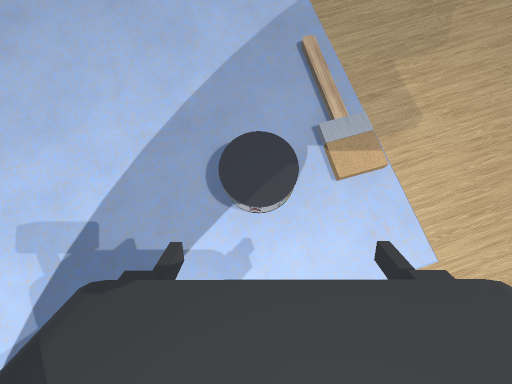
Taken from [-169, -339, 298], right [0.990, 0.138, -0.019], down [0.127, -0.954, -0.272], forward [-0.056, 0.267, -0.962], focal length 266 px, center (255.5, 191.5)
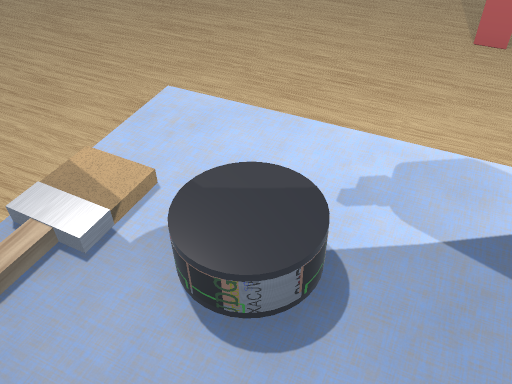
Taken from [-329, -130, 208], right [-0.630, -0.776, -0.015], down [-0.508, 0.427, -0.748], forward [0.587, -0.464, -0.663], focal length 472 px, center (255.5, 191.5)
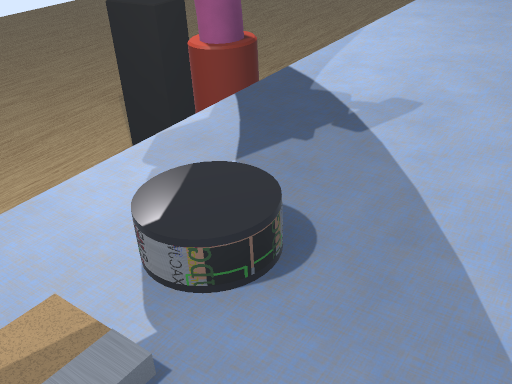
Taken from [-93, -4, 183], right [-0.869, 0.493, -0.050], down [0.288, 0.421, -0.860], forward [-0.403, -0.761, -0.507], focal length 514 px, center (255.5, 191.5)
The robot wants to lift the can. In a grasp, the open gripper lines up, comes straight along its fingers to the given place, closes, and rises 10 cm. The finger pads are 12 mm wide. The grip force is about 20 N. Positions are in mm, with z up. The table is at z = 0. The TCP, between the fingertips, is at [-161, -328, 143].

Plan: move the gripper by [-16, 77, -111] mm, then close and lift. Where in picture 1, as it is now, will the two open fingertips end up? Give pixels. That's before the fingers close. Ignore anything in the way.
[214, 180] and [317, 179]

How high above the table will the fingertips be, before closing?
32 mm

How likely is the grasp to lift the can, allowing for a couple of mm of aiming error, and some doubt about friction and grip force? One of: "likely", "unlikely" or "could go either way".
could go either way
